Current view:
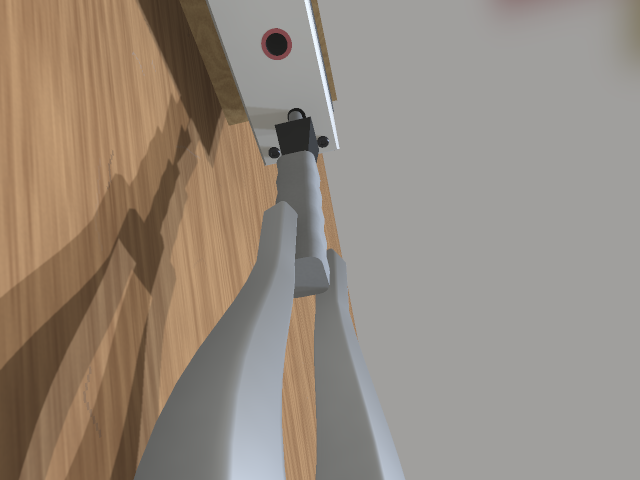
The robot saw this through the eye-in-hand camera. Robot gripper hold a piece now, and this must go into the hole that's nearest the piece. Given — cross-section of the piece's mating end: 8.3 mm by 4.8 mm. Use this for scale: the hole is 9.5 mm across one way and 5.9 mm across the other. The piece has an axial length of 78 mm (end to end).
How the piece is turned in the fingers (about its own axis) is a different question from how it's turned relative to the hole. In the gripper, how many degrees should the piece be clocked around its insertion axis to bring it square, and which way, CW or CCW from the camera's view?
24° CCW
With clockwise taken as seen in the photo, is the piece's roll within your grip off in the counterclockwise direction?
No
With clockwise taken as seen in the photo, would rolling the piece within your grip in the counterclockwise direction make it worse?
No
